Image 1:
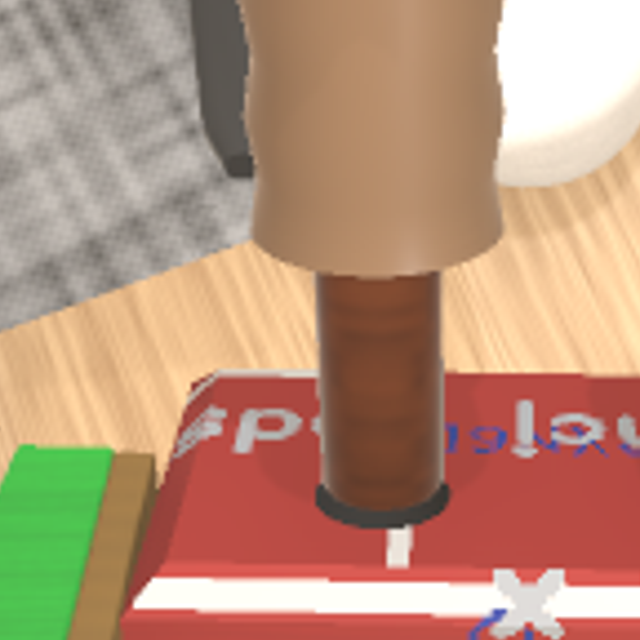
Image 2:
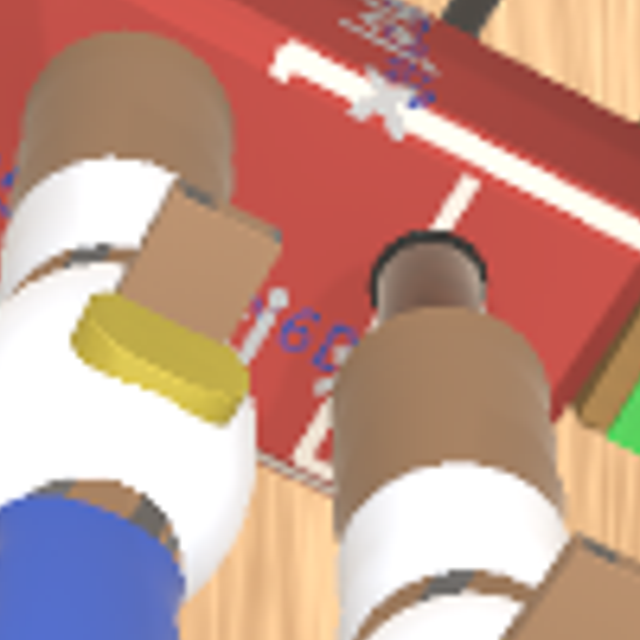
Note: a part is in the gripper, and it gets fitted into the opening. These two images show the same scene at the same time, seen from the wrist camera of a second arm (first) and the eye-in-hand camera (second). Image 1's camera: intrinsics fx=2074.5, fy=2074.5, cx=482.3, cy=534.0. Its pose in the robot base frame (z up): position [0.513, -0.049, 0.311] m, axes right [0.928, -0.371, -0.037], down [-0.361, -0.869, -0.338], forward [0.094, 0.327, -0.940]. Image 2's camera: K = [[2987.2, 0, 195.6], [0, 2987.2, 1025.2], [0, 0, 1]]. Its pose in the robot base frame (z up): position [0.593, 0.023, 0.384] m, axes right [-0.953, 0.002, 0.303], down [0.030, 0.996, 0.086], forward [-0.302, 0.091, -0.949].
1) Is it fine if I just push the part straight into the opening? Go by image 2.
Yes. It's lined up and straight, so slide it straight in.
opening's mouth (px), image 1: [382, 494]
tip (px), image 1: [383, 481]
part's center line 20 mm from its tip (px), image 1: [375, 138]
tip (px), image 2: [429, 289]
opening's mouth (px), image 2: [428, 284]
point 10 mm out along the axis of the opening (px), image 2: [434, 358]
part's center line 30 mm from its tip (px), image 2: [450, 535]
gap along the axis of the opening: 0.9 mm
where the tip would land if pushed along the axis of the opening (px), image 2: [428, 283]
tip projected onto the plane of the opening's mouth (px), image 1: [383, 495]

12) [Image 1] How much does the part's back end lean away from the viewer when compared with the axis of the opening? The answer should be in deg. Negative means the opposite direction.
+0.2
